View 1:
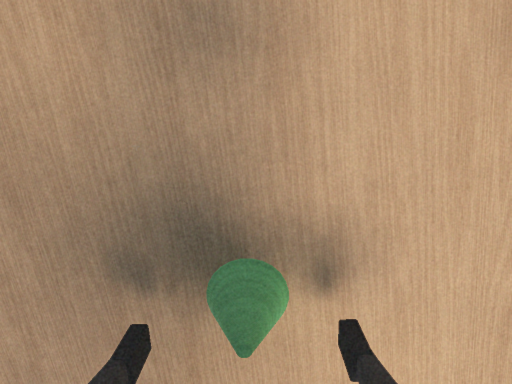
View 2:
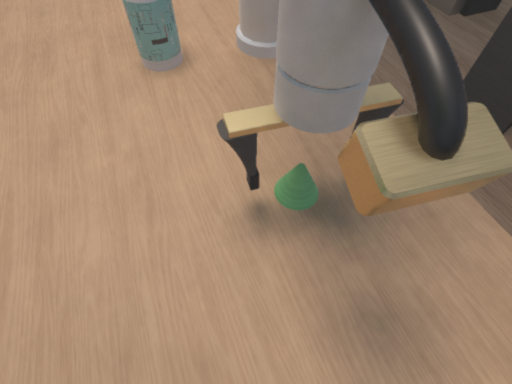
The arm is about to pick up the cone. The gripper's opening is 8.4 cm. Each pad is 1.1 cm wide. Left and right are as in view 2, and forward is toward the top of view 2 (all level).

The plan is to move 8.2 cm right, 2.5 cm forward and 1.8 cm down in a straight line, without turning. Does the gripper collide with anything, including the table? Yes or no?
Yes
